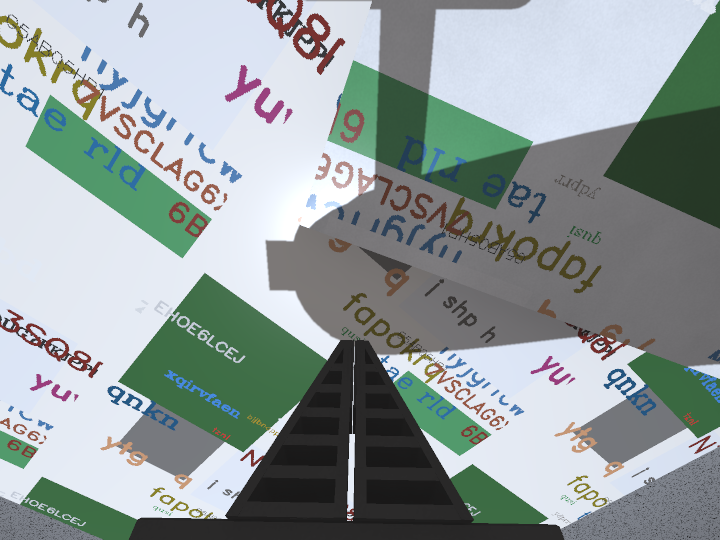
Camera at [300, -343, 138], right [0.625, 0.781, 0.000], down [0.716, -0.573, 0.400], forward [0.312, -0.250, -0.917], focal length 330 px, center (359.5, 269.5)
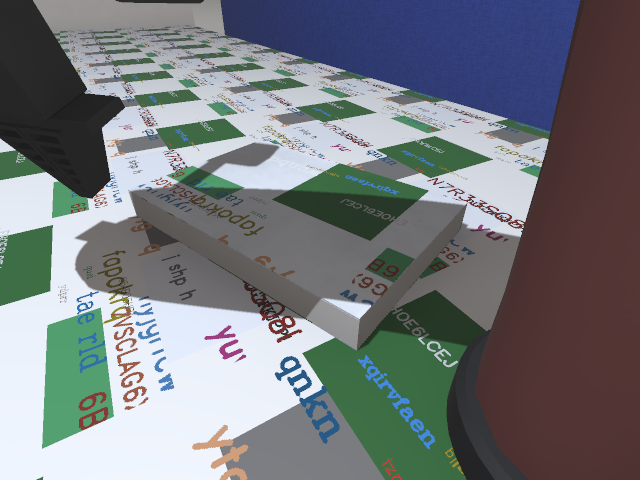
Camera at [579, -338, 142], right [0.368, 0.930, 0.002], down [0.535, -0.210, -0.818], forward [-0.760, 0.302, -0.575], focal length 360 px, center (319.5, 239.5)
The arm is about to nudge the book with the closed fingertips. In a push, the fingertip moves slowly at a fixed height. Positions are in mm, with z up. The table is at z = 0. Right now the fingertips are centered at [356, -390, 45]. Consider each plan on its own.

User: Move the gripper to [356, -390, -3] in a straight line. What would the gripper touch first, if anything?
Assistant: The table

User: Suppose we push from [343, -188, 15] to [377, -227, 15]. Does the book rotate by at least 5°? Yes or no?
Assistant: Yes

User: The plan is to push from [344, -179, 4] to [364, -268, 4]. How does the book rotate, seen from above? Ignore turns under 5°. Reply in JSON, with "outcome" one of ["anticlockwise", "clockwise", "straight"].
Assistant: {"outcome": "straight"}

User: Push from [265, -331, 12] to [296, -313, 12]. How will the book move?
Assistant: It slides along with almost no turn.

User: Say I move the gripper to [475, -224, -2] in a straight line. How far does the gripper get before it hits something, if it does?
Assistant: About 94 mm

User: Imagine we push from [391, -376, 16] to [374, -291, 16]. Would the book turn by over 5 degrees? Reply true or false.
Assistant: false

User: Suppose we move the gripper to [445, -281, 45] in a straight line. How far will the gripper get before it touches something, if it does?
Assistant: All the way

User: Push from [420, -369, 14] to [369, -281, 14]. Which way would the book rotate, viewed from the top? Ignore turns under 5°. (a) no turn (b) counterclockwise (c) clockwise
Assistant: a

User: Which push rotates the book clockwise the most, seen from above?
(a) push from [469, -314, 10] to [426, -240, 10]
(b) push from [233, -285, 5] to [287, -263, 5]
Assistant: (b)

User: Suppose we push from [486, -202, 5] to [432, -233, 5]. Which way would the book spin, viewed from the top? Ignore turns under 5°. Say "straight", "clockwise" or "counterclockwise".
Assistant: straight

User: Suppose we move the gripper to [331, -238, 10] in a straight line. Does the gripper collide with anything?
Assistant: Yes

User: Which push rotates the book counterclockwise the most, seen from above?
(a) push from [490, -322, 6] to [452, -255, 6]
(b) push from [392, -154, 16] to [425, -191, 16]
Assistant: (a)

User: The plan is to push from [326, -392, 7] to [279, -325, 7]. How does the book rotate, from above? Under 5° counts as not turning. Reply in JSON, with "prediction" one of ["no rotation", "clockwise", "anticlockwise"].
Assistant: {"prediction": "clockwise"}
